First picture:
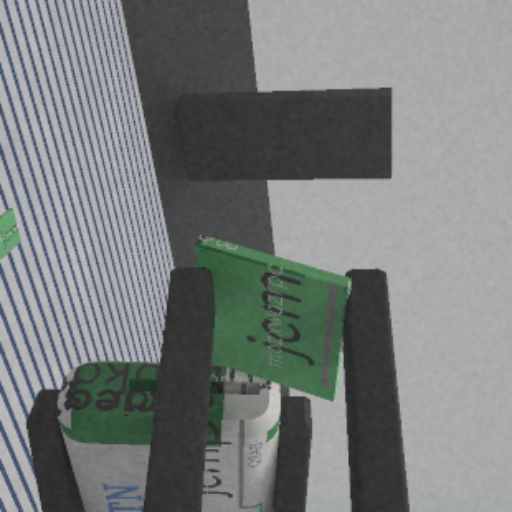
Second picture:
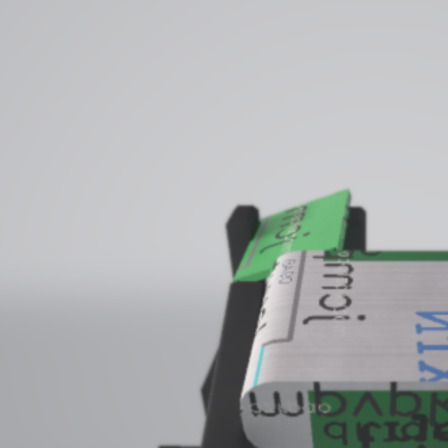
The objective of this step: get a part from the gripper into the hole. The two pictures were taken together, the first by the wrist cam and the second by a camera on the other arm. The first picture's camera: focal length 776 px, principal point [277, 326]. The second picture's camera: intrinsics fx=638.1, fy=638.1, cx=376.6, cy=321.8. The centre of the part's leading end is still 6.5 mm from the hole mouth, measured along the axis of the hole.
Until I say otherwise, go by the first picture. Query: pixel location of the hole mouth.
[193, 386]
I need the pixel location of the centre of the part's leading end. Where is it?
[272, 377]
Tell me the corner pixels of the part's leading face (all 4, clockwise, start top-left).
[213, 352], [337, 393], [333, 402], [208, 361]
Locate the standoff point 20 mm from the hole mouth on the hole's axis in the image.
[189, 314]
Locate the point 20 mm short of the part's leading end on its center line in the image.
[272, 309]
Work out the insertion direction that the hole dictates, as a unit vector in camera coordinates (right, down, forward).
[-0.04, 0.67, 0.74]
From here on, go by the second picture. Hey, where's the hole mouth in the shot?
[354, 276]
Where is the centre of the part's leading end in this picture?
[286, 267]
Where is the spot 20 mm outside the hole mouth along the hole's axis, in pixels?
[357, 225]
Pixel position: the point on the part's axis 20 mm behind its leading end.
[299, 227]
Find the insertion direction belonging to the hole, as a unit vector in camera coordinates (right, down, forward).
[0.00, 0.63, -0.78]
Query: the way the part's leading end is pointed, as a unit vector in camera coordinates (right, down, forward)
[-0.04, 0.55, -0.84]
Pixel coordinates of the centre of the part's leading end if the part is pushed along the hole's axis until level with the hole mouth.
[282, 285]
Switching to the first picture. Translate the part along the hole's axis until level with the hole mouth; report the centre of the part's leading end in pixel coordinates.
[270, 398]
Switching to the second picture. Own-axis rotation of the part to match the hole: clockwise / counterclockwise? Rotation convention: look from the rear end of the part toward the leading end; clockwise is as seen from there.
Counterclockwise
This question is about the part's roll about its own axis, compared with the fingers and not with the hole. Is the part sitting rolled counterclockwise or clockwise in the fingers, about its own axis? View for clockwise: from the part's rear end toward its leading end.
Clockwise
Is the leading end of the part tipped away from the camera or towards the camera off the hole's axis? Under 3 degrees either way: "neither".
Towards
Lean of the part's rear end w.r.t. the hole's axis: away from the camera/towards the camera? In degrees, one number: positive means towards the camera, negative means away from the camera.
-5
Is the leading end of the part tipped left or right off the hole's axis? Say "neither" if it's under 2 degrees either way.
Left
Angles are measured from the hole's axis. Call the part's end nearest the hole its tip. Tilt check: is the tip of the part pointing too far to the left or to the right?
left
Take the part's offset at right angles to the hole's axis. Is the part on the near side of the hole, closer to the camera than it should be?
No
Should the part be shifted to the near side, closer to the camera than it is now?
Yes
